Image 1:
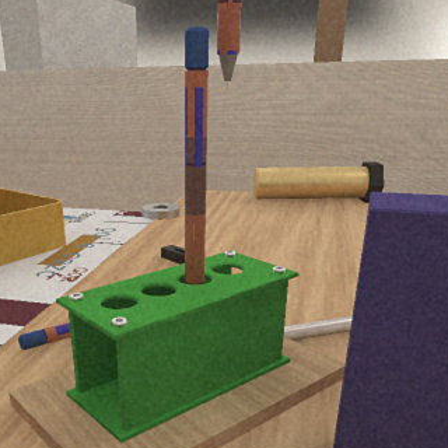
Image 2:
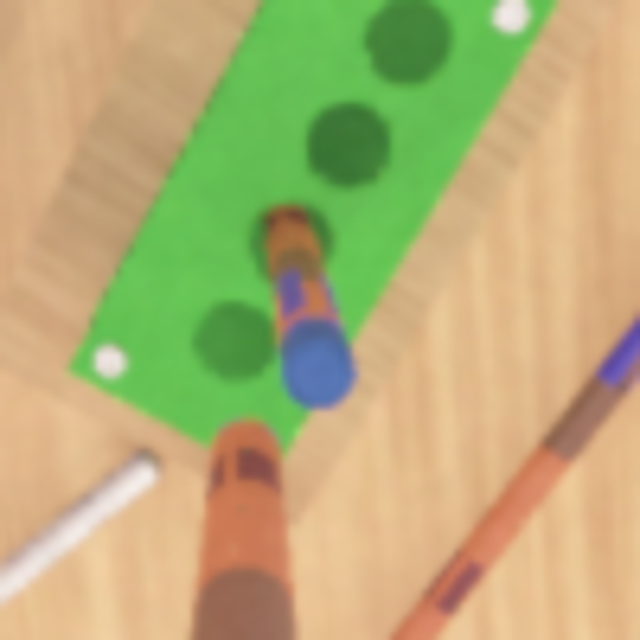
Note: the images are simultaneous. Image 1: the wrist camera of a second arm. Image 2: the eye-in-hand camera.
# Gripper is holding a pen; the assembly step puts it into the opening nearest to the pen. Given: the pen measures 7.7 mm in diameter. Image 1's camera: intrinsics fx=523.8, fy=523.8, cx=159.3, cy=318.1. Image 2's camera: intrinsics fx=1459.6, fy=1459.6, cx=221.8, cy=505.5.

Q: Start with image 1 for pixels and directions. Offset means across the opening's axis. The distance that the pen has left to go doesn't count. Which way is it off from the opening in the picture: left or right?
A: Left

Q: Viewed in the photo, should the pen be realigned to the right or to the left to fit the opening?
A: Right

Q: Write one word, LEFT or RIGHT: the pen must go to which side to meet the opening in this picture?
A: RIGHT

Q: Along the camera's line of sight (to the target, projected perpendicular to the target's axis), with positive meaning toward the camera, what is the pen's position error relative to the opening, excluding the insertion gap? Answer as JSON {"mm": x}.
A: {"mm": 4}

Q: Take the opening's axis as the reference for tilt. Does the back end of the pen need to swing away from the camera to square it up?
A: Yes

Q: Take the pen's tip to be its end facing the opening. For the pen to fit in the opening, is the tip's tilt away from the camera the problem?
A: Yes

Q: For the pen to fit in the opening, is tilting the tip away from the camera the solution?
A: No
